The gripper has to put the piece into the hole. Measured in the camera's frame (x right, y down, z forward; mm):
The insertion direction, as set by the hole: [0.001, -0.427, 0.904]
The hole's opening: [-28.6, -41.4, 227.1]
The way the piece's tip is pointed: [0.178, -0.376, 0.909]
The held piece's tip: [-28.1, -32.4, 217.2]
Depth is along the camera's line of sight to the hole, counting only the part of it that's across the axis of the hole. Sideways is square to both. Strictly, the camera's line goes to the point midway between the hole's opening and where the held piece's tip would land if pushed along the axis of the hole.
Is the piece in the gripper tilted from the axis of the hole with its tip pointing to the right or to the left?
Right
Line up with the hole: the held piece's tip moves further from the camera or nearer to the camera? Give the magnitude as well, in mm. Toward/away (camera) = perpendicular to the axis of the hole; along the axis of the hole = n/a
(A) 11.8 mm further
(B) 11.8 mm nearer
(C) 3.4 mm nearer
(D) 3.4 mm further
C
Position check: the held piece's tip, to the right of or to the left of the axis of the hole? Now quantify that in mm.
2.0 mm right
